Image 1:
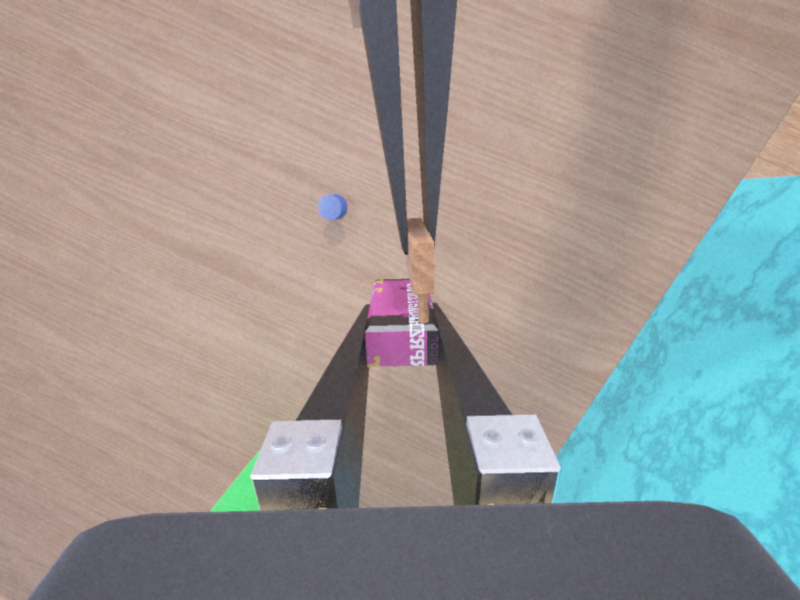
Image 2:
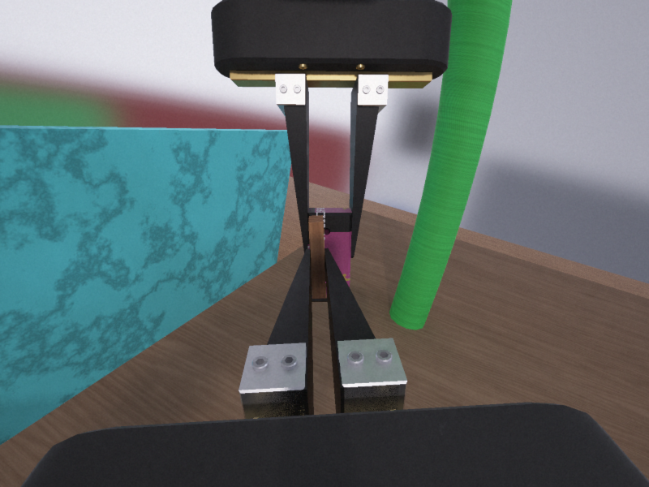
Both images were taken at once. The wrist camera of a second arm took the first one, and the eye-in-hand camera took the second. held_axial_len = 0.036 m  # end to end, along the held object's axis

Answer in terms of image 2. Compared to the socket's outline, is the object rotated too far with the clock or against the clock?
against
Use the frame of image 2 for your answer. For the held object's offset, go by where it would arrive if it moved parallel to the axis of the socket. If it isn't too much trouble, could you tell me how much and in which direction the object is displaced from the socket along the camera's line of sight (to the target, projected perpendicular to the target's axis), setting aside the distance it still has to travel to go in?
9 mm toward the camera
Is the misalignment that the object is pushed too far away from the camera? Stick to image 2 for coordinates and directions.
No
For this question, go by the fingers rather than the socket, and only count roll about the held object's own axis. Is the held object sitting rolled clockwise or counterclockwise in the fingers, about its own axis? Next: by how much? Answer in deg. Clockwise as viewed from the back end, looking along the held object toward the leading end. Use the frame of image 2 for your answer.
0°
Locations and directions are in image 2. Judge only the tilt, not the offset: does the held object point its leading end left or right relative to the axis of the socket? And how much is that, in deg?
left, 1°
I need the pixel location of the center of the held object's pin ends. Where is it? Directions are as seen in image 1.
(419, 305)
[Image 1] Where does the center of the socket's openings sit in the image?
(405, 300)
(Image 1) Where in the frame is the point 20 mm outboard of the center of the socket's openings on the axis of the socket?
(404, 260)
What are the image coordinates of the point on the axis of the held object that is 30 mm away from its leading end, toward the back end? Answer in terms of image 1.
(417, 241)
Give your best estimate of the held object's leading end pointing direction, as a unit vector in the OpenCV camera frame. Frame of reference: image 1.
[0.05, 0.92, 0.39]
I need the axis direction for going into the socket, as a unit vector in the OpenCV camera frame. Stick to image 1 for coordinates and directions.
[0.03, 0.93, 0.35]
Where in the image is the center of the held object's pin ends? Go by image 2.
(317, 244)
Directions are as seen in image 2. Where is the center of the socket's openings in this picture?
(326, 256)
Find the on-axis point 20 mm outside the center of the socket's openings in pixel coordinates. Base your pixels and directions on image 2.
(327, 267)
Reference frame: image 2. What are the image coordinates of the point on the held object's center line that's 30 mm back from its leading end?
(317, 258)
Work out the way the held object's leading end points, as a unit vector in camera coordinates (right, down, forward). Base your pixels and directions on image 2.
[-0.03, -0.27, 0.96]
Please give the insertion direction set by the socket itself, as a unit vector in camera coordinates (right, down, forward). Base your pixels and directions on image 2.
[-0.01, -0.30, 0.95]
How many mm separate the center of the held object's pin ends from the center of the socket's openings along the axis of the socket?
1 mm
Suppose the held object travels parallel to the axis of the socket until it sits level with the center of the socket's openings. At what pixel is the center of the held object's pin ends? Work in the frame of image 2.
(317, 244)
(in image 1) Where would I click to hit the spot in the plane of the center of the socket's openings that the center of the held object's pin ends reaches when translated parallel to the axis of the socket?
(419, 306)
